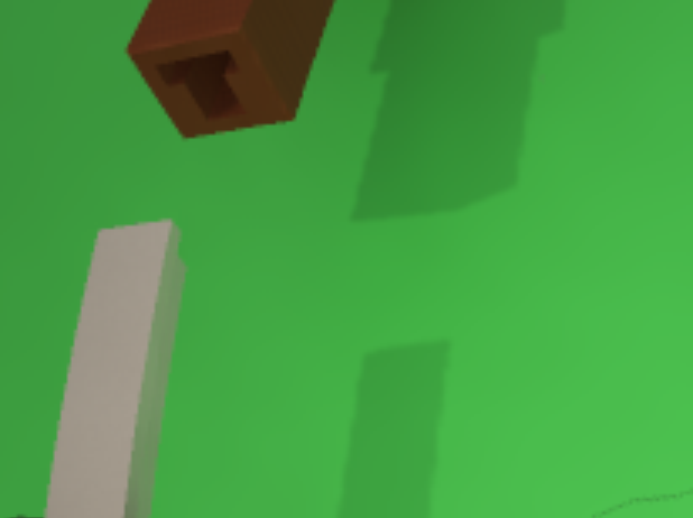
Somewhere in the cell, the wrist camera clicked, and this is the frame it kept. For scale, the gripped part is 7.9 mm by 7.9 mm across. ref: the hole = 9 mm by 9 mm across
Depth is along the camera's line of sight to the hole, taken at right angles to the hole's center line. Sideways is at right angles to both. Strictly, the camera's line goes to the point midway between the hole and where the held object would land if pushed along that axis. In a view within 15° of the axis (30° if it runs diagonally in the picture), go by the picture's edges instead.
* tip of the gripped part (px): (153, 246)
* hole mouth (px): (209, 88)
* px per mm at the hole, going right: 9.4
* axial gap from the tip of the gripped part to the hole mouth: 19.6 mm
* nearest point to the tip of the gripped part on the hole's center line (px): (153, 240)
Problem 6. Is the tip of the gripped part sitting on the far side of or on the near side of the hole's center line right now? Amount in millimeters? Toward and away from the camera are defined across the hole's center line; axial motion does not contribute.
0.9 mm to the far side
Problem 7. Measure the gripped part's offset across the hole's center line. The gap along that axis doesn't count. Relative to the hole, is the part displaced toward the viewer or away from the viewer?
Away from the viewer
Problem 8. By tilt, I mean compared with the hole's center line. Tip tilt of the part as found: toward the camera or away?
As found, the tip is tilted 2° toward the camera.
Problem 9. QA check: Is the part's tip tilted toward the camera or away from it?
The tip is tilted 2° toward the camera.
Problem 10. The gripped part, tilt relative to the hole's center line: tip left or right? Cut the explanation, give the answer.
left
